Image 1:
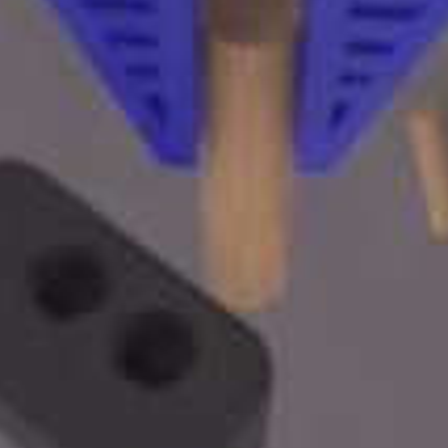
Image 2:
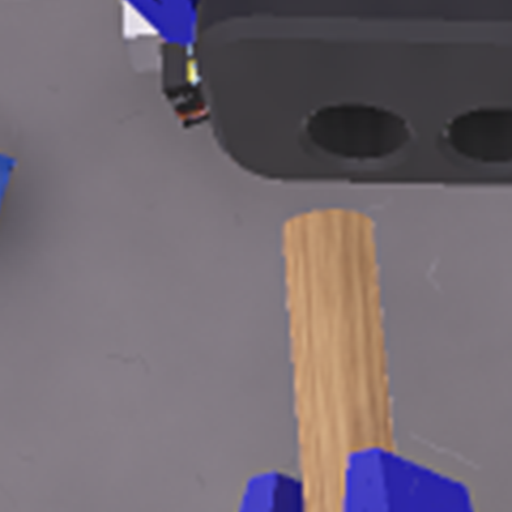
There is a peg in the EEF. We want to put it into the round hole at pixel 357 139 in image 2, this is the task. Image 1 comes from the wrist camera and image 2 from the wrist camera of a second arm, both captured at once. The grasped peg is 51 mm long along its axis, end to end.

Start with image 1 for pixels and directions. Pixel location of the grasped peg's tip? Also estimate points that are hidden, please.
(246, 275)

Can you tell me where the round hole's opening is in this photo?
(154, 343)

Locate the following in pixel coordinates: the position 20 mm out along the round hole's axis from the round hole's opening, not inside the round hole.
(146, 289)

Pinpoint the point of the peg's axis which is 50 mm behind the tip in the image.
(250, 12)

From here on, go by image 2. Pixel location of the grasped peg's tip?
(327, 226)

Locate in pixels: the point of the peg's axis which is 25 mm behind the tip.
(344, 413)

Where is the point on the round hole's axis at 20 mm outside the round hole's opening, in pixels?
(349, 289)

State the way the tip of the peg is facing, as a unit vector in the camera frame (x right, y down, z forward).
[-0.11, -0.97, 0.23]

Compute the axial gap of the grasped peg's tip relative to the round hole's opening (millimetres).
3.2 mm

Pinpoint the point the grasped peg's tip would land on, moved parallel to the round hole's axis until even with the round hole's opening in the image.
(329, 205)

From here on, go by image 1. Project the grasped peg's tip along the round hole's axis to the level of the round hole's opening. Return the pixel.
(245, 284)

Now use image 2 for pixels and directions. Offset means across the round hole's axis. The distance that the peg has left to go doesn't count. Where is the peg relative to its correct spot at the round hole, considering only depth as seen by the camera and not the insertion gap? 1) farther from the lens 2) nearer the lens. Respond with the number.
1

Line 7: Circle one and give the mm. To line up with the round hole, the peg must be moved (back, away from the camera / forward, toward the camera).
Forward, toward the camera, 16.0 mm

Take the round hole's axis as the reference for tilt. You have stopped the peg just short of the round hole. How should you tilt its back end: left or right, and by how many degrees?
Left, 8°

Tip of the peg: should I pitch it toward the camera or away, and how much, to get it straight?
Away, 8°

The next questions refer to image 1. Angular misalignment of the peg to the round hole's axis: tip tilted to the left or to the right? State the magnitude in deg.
left, 1°
